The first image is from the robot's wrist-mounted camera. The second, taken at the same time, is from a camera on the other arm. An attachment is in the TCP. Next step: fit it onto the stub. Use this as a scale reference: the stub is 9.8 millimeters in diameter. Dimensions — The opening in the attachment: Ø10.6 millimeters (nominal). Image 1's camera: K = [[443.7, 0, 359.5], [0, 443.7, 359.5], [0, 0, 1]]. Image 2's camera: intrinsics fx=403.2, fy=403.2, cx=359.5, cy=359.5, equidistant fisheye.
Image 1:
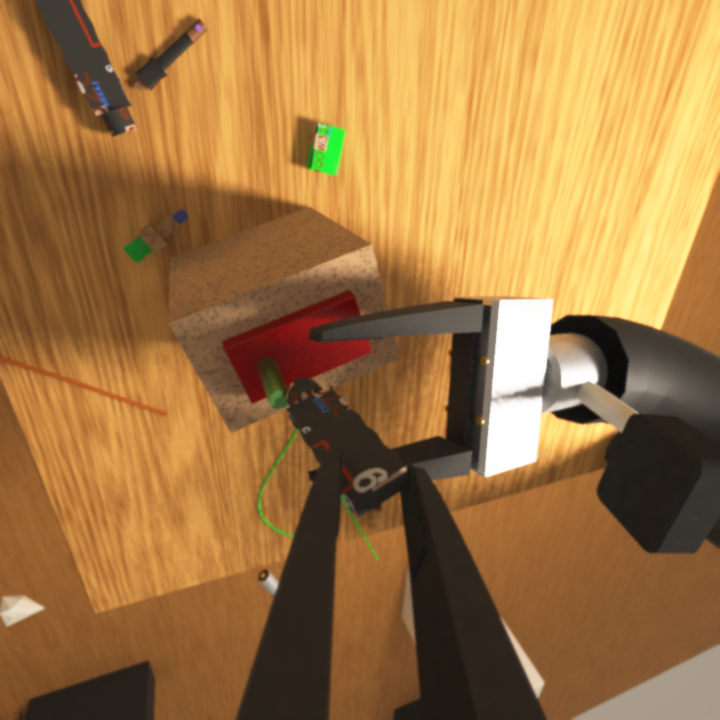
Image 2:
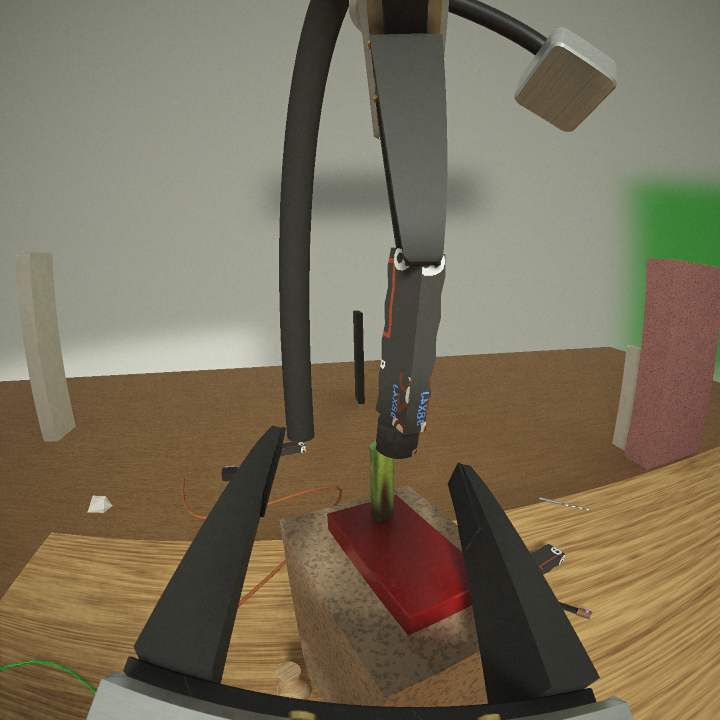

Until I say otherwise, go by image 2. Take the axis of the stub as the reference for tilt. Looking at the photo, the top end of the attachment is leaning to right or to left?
right
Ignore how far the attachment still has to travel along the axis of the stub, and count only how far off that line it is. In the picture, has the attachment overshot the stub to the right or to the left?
It has overshot to the right.
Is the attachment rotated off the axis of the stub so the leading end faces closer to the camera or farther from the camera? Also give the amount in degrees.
5° farther
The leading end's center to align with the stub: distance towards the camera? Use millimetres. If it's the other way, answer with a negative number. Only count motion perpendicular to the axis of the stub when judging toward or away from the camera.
-8.5
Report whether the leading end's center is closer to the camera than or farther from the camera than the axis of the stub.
closer
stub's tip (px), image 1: [281, 402]
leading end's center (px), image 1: [302, 393]
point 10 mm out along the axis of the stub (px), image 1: [285, 414]
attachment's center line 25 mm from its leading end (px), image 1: [324, 420]
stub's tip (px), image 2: [381, 441]
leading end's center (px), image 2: [396, 448]
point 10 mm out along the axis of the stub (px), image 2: [381, 418]
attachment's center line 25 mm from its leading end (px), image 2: [403, 386]
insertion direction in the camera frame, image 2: [0.02, 0.97, 0.23]
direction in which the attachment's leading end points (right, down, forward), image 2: [-0.07, 0.95, 0.31]
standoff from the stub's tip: 1.1 mm
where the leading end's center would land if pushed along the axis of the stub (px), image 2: [396, 451]
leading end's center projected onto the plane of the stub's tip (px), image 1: [302, 391]
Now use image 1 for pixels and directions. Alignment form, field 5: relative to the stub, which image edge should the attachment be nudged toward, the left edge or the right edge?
Left edge
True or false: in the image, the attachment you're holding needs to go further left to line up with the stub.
True
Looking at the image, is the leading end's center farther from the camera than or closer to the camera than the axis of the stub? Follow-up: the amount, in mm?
0.6 mm closer
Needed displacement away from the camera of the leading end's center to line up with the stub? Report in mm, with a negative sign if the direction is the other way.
0.6
